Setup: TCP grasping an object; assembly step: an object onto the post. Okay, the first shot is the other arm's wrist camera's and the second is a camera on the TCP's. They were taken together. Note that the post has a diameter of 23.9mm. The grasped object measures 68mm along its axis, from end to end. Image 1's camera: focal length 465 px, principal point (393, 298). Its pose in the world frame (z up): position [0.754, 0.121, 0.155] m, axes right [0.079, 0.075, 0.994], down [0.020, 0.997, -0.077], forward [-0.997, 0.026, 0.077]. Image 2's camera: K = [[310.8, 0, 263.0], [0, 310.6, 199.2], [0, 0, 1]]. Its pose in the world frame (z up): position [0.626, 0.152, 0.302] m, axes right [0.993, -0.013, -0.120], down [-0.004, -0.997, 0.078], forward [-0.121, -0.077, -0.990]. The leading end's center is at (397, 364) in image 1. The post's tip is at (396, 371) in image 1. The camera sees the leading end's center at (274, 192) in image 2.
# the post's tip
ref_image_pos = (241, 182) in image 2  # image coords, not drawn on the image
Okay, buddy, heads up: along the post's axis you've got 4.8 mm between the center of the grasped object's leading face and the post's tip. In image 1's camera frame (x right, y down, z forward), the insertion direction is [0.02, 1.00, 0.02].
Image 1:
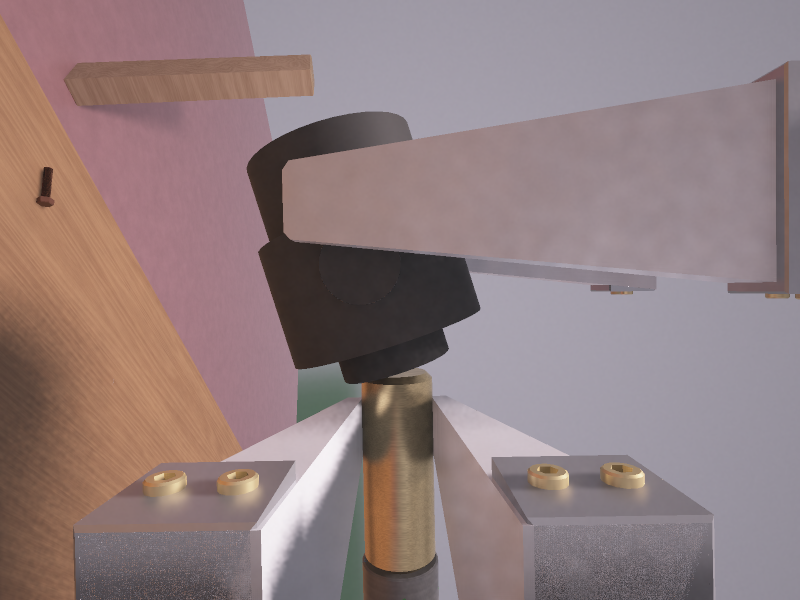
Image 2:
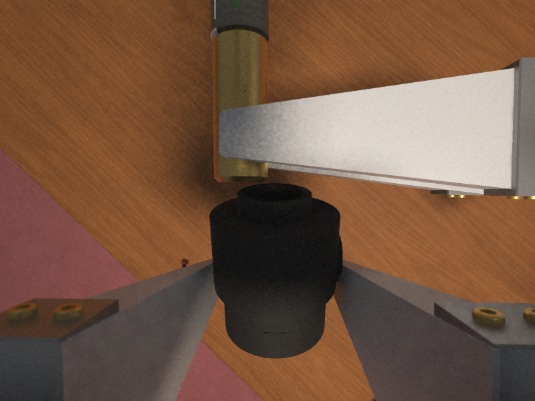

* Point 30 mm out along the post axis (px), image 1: (394, 282)
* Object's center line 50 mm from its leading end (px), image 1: (346, 207)
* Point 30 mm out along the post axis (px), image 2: (241, 249)
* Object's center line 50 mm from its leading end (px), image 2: (274, 290)
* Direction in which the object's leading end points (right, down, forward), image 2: [-0.01, -0.95, -0.31]
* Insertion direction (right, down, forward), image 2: [-0.01, -1.00, -0.02]
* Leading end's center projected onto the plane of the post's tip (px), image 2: (274, 181)
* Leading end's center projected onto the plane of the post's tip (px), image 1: (397, 380)

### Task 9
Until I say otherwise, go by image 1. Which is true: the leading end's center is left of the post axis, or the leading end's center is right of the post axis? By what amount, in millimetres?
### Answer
0 mm

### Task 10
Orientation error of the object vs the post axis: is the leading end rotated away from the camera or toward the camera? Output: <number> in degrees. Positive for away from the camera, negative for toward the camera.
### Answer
-0.2

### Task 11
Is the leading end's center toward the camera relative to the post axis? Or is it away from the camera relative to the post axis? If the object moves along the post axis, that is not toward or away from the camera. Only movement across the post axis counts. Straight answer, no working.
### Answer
Toward

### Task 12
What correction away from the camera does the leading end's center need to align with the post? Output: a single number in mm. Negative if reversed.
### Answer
15

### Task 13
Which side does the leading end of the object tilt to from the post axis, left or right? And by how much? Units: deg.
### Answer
Right, 16.5°

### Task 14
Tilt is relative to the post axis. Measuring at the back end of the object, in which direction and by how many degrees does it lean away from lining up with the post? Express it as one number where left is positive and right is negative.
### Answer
+16.5°

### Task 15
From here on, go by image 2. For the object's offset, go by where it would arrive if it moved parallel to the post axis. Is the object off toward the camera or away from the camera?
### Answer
toward the camera

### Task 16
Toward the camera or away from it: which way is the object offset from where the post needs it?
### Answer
Toward
